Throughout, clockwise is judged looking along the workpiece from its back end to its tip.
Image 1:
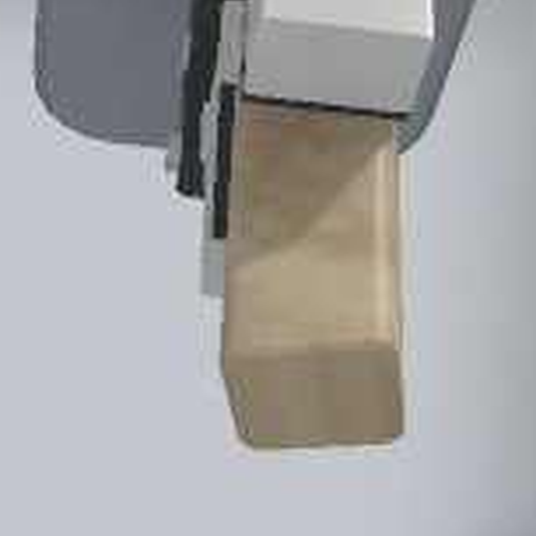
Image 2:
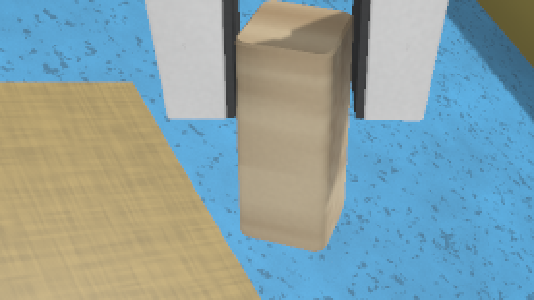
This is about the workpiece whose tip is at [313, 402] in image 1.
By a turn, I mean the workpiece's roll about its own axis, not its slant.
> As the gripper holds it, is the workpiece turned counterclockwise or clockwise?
clockwise
